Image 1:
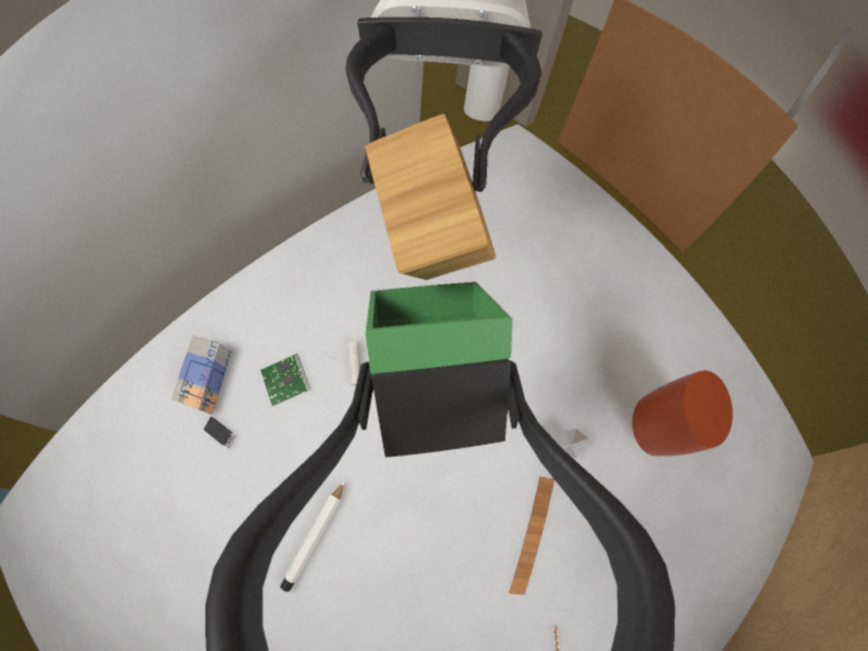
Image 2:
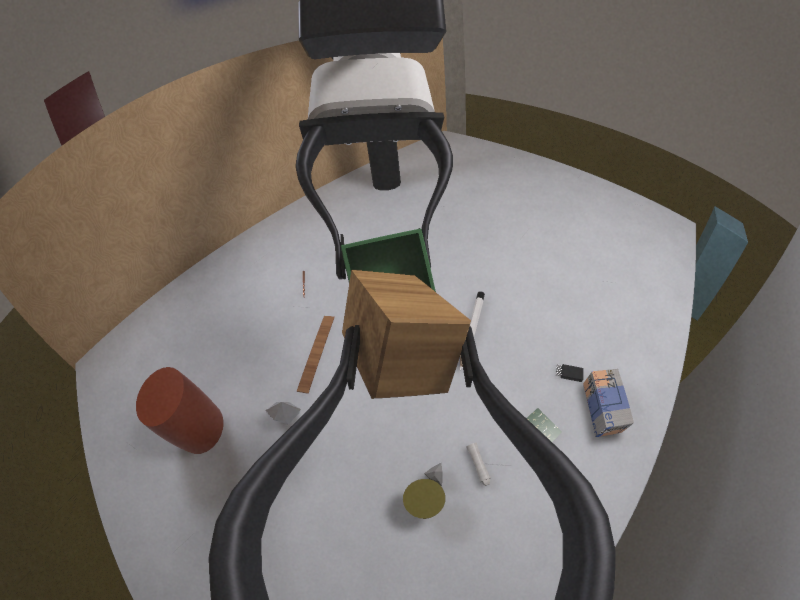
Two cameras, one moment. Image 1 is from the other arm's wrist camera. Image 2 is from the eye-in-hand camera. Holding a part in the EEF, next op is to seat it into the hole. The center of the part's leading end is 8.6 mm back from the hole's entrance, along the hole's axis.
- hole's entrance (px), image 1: (431, 301)
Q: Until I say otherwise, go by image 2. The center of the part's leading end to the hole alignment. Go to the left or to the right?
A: right
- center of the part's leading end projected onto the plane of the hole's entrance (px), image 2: (376, 302)
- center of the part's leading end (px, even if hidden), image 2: (377, 303)
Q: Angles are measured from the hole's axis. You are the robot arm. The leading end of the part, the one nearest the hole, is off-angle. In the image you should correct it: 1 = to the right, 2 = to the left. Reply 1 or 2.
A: 1
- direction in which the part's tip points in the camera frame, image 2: [-0.35, -0.37, 0.86]
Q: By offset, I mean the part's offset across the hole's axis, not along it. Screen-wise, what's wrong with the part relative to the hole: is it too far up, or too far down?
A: It's too far down on the screen.
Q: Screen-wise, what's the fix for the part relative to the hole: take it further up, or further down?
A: Take it further up on the screen.
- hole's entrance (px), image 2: (390, 276)
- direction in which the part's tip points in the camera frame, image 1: [0.26, 0.96, -0.02]
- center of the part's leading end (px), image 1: (452, 265)
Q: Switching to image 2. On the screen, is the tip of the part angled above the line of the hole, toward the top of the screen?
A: Yes
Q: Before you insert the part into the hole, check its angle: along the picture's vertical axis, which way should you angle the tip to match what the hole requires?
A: Down
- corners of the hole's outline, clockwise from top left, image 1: (375, 291), (472, 282), (503, 315), (372, 328)
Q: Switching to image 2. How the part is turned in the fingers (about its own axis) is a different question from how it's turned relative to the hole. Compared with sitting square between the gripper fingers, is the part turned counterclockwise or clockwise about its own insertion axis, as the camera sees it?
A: Clockwise
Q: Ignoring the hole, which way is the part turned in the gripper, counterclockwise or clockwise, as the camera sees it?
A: It's turned clockwise in the gripper.
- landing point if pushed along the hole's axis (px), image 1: (453, 290)
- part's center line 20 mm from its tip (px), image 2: (392, 323)
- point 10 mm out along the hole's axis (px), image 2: (392, 275)
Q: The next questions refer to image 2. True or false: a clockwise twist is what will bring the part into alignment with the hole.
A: False
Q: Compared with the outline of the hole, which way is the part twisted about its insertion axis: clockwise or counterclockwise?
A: It's twisted clockwise.
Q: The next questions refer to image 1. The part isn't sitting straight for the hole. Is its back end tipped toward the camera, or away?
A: Away
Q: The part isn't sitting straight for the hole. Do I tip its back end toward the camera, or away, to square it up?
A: Toward
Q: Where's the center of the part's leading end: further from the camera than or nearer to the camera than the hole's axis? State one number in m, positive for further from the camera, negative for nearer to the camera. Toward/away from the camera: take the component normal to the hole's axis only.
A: 0.0117
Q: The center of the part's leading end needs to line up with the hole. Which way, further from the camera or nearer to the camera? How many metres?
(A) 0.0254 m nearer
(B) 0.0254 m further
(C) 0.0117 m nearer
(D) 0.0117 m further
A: C
